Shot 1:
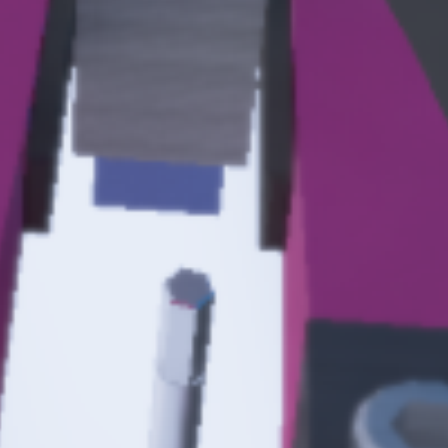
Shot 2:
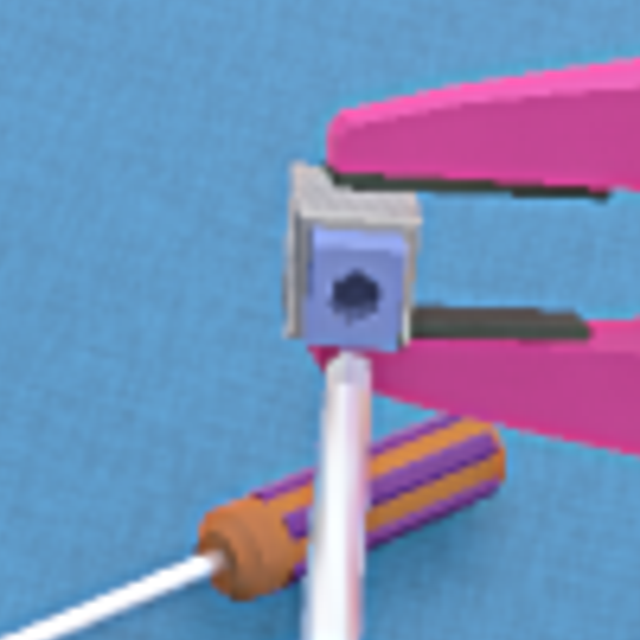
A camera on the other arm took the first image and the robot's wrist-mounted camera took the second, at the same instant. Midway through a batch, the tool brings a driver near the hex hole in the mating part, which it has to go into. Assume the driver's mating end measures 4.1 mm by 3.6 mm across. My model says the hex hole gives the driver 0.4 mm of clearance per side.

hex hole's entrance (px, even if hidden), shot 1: [158, 168]
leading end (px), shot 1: [188, 286]
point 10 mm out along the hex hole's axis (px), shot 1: [152, 262]
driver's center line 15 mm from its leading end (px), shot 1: [177, 401]
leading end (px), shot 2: [349, 373]
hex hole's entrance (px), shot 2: [355, 298]
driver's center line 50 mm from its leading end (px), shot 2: [334, 570]
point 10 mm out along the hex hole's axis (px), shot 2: [359, 330]
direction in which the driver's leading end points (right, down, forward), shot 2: [0.05, -0.46, 0.88]
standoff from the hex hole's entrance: 13 mm
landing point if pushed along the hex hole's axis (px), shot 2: [343, 329]
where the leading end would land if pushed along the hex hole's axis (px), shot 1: [199, 163]
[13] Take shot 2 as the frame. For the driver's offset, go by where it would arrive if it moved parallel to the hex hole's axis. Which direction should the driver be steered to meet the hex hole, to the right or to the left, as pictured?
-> It should be steered to the right.
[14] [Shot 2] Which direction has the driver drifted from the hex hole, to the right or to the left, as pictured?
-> It has drifted to the left.
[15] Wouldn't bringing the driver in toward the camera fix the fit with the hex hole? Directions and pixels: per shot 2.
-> Yes
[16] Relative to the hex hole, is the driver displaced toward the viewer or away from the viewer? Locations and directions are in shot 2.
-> Away from the viewer
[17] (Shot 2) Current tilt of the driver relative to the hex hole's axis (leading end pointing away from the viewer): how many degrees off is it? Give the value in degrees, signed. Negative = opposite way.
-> +1
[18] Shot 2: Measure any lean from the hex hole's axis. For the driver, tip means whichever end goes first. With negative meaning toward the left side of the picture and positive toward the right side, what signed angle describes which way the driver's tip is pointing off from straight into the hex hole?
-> +3°
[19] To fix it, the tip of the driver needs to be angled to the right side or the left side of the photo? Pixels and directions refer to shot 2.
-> It needs to be angled to the left side.
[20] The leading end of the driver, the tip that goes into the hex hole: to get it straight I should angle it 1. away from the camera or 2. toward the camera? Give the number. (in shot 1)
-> 1
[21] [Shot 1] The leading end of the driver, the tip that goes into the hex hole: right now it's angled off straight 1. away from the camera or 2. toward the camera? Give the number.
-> 2
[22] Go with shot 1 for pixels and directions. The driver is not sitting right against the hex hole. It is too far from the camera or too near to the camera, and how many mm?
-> Too far from the camera, by 1 mm.
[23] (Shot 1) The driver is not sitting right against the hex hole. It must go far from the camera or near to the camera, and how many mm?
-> Near to the camera, by 1 mm.
